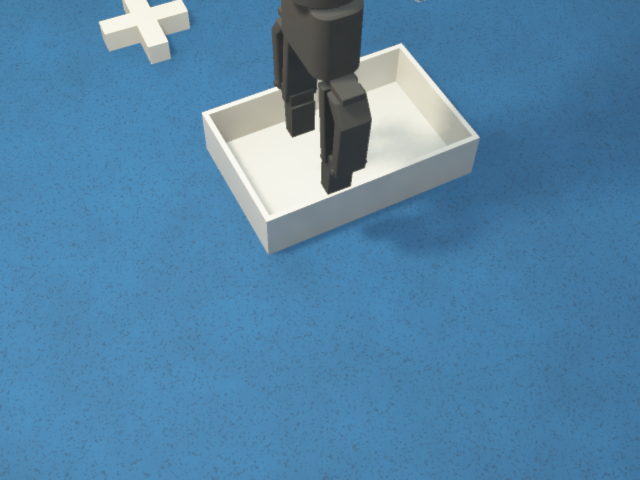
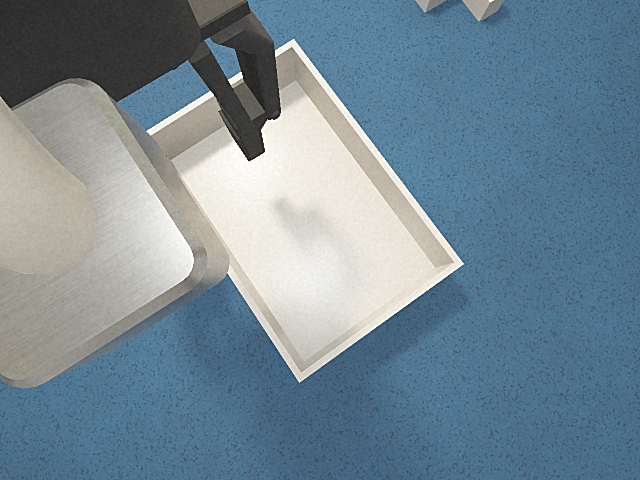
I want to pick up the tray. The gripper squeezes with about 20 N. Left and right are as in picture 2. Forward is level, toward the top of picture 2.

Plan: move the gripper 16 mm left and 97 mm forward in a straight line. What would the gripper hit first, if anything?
Nothing
